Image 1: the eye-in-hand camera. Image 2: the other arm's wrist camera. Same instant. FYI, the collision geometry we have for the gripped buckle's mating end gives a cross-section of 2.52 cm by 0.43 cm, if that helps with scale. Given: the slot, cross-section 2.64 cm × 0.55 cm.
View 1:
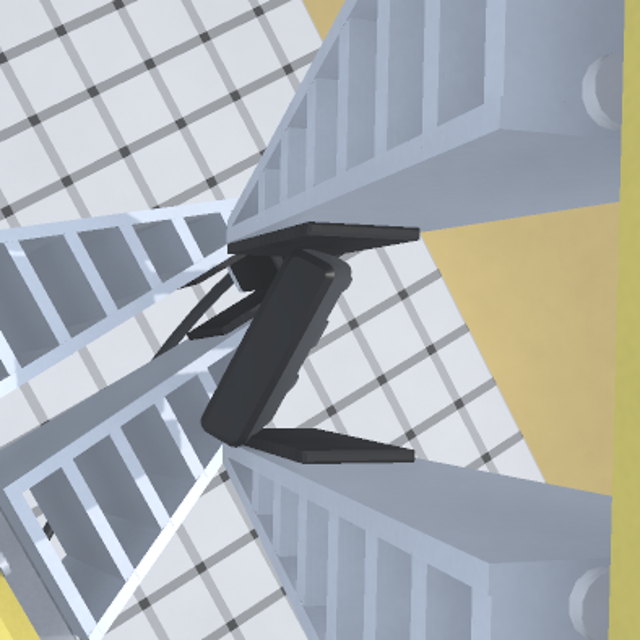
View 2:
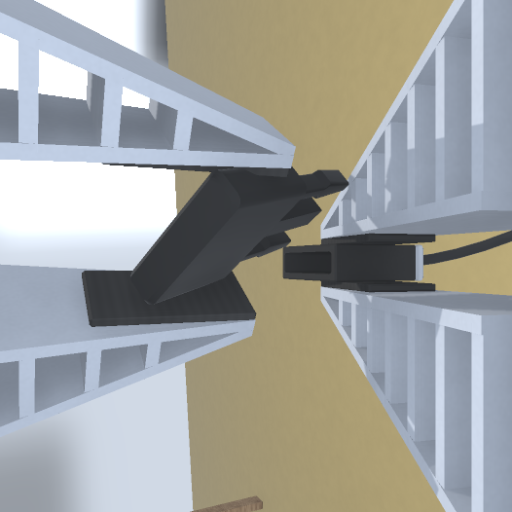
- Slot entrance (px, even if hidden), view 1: (340, 229)
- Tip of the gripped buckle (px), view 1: (312, 327)
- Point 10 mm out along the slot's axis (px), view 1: (365, 223)
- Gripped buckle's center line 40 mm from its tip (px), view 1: (269, 348)
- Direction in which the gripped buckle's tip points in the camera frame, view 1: [0.33, -0.10, 0.94]
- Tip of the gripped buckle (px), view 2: (310, 209)
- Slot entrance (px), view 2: (306, 262)
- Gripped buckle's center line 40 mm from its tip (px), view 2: (193, 239)
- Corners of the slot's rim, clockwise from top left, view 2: (284, 253), (331, 251), (331, 274), (284, 272)
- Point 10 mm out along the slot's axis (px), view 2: (270, 262)
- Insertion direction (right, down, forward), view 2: [0.91, 0.00, 0.41]
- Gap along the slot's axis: 0.79 cm
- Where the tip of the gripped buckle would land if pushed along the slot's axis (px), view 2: (340, 211)
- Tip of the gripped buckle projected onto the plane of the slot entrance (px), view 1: (295, 328)
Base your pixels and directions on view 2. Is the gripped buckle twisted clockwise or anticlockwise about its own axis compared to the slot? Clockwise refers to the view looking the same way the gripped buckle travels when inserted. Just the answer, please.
Anticlockwise
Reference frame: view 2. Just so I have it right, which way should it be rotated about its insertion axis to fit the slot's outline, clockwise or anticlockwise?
Clockwise
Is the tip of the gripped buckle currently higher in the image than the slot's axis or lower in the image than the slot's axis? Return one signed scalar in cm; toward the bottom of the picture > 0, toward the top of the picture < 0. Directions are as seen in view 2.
-1.28
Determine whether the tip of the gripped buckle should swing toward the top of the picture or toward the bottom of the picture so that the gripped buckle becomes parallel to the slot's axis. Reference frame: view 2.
Down
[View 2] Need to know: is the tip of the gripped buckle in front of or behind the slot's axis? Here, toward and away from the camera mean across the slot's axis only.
In front
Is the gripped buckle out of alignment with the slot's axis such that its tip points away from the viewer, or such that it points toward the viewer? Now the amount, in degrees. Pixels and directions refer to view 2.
Away, 32.7°
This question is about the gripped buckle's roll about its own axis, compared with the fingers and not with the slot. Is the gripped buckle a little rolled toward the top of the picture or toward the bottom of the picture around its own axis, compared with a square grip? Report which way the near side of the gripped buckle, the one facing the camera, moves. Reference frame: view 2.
Down
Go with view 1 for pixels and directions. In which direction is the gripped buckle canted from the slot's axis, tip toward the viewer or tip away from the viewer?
Away
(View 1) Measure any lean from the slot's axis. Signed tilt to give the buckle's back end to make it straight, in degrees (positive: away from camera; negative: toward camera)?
+34.1°
